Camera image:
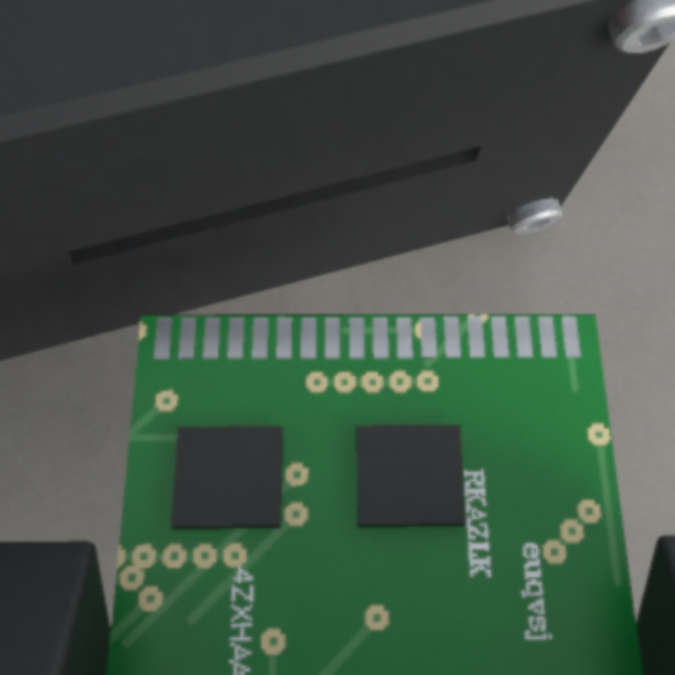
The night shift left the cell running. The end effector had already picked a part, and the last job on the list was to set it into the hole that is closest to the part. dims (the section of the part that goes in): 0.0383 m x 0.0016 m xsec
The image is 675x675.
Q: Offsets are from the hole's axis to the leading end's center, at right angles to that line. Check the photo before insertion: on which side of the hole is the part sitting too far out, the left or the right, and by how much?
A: The right, 5.1 mm
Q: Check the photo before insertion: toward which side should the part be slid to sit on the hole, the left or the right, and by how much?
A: The left, 5.1 mm
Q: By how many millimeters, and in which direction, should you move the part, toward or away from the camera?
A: 7.4 mm away from the camera
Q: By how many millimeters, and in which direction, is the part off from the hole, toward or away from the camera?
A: 7.4 mm toward the camera
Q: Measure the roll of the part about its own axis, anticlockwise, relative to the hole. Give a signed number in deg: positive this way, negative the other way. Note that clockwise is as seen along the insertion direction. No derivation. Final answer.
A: -1
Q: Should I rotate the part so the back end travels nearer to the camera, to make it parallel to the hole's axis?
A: No
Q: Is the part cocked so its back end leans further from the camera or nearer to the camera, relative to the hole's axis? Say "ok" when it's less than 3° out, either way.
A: Nearer
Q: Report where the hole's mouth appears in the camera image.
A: (278, 205)
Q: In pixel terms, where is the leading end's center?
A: (369, 316)
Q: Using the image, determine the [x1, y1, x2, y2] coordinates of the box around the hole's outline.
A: [62, 146, 481, 264]
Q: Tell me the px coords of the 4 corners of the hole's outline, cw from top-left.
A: (62, 253), (481, 146), (475, 161), (72, 264)
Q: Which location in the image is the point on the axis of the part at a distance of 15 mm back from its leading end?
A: (373, 494)
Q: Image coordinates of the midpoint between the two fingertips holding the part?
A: (375, 631)
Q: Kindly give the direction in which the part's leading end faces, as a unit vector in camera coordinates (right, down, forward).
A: [-0.02, -0.88, 0.47]
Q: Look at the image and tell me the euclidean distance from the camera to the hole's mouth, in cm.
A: 9.7 cm
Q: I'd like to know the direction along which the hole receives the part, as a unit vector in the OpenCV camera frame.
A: [-0.28, -0.92, 0.29]
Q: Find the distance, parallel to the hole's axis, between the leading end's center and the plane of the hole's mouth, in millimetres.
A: 14.6 mm
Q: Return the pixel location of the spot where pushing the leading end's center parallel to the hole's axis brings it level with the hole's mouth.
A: (324, 163)
